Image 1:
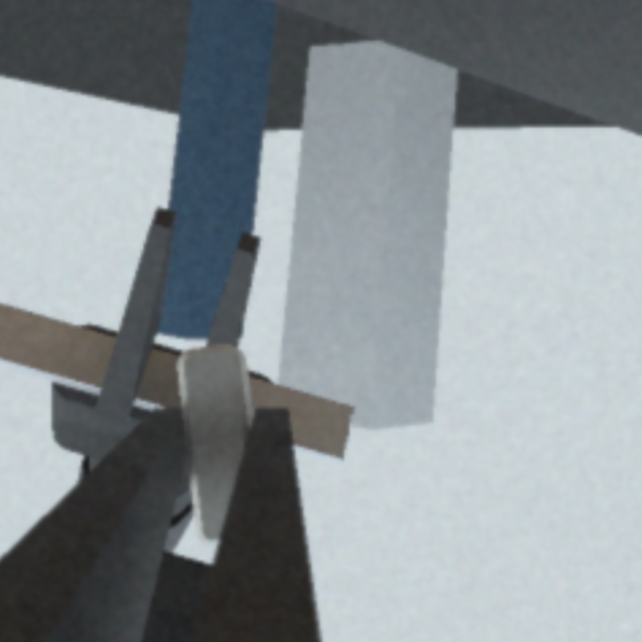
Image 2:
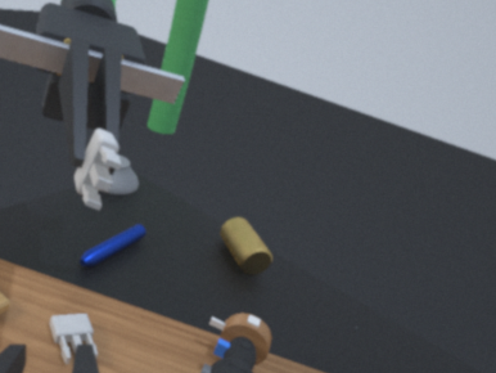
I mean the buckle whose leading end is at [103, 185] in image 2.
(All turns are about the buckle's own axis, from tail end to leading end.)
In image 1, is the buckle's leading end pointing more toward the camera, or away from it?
away

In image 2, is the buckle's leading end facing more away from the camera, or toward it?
toward

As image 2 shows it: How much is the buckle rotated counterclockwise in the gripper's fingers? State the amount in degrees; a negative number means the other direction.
-9
